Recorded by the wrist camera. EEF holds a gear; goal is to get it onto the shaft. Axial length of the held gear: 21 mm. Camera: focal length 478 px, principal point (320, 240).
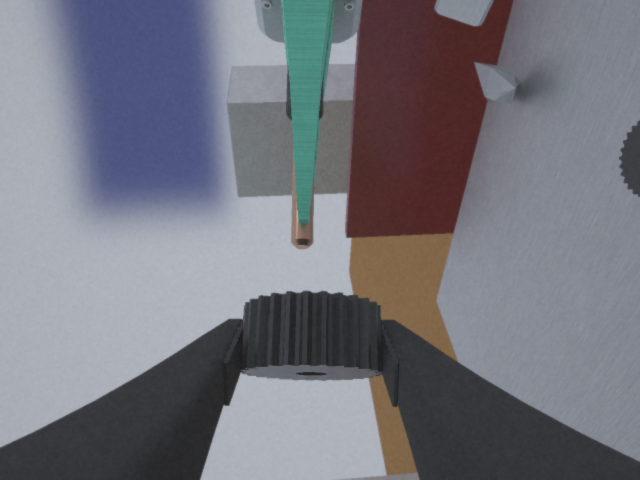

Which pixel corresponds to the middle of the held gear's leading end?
(312, 308)
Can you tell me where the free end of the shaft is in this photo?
(302, 247)
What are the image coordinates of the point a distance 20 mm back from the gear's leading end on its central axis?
(311, 371)
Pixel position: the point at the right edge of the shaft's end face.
(308, 247)
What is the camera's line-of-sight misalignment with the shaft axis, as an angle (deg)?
69°
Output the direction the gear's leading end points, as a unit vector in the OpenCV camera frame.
[0.01, -0.93, 0.37]
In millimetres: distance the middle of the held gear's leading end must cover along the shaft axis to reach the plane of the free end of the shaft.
22.3 mm
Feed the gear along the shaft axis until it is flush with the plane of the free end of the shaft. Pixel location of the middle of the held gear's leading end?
(313, 245)
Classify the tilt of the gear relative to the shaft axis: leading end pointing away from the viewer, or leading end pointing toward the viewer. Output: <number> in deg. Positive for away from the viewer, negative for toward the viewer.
0
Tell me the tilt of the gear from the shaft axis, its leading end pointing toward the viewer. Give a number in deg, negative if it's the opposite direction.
0
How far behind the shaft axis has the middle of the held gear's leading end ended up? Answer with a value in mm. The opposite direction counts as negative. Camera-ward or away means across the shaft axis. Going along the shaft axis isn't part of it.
-1.6
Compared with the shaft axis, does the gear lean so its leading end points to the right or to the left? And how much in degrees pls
right, 1°
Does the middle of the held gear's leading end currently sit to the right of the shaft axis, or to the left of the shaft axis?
right
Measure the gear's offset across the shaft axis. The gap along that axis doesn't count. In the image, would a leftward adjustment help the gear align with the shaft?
Yes
